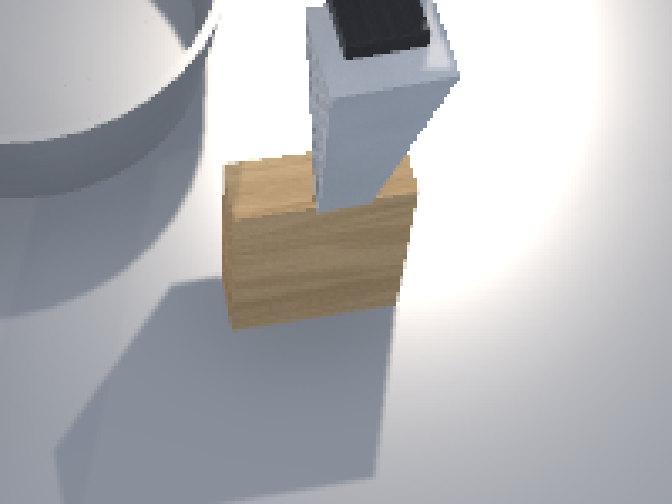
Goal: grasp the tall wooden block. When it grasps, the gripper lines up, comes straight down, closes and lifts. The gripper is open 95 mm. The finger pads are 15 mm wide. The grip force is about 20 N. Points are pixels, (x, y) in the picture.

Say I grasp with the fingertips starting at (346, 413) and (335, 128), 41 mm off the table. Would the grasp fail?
No.
